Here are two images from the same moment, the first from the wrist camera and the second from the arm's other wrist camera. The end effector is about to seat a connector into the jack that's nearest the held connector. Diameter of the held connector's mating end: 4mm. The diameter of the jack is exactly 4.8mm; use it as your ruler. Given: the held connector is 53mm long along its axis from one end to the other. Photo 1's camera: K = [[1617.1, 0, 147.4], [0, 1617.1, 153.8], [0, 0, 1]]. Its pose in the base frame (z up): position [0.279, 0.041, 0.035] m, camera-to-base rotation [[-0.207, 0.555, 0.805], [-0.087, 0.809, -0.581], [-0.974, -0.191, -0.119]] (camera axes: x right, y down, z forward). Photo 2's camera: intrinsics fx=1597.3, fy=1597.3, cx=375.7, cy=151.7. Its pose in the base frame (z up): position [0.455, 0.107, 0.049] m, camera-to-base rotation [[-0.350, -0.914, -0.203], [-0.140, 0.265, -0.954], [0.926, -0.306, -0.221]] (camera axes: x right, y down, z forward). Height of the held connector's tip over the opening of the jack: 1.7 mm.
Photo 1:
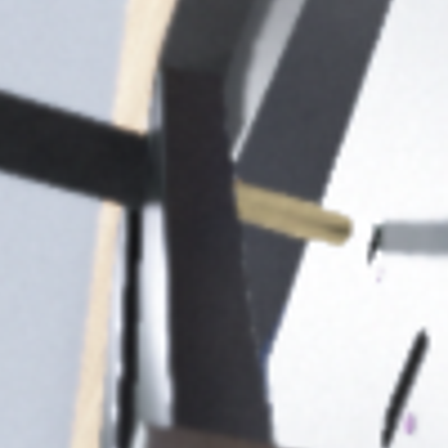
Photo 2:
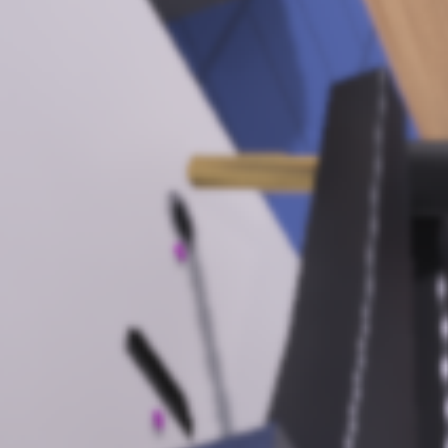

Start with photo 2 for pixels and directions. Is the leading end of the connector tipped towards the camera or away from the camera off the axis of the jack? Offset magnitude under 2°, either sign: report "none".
Away

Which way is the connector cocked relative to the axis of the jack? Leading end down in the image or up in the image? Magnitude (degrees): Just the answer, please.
19° up

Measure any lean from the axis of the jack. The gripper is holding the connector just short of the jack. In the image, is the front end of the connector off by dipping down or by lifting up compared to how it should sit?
up

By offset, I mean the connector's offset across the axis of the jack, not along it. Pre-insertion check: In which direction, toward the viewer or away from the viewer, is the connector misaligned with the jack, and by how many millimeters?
Away from the viewer, 3 mm

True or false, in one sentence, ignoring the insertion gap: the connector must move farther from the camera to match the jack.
False, it must not move farther from the camera.

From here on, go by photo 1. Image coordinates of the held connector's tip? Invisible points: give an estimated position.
[347, 232]

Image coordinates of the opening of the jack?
[373, 246]

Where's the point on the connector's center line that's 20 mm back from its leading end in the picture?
[194, 187]

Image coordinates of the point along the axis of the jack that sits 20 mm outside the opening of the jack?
[193, 212]

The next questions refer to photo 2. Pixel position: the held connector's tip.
[190, 171]

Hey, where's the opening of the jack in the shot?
[181, 221]

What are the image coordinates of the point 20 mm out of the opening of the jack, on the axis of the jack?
[351, 165]

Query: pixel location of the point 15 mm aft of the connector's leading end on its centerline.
[320, 174]

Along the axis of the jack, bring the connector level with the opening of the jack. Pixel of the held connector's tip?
[177, 175]

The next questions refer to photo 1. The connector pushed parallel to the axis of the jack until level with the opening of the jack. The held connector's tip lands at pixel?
[361, 235]

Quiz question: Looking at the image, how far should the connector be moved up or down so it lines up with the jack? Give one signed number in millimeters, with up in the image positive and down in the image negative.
-1 mm
